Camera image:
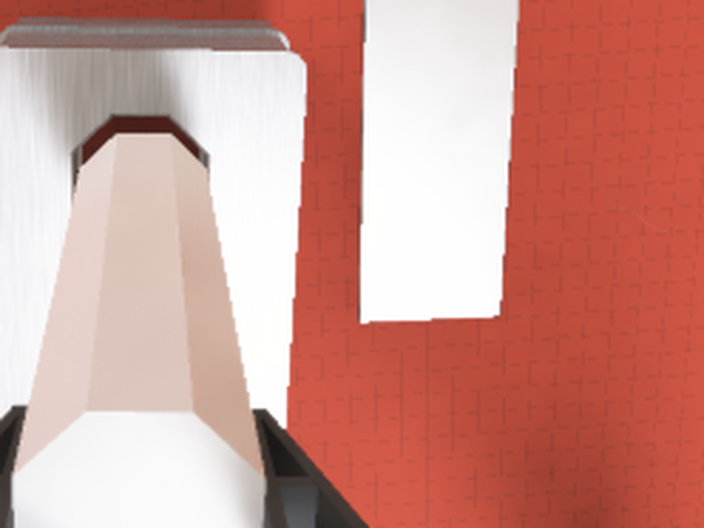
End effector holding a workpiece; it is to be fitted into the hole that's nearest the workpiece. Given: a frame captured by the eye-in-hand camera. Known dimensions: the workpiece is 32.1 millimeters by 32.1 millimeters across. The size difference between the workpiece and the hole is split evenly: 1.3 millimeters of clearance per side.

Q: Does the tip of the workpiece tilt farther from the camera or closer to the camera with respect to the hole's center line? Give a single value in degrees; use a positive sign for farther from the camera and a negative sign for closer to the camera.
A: 1
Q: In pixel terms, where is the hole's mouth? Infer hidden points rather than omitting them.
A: [140, 181]
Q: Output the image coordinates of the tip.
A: [143, 194]
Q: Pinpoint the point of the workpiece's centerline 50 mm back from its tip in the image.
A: [142, 271]
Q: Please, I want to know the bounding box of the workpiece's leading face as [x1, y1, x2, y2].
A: [80, 132, 206, 252]
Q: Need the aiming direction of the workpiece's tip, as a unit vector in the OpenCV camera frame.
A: [0.00, -0.29, 0.96]
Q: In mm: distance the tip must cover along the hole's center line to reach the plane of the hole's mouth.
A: 8.0 mm
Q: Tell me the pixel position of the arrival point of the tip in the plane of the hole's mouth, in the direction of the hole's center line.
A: [143, 183]
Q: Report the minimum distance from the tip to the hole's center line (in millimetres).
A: 1.1 mm
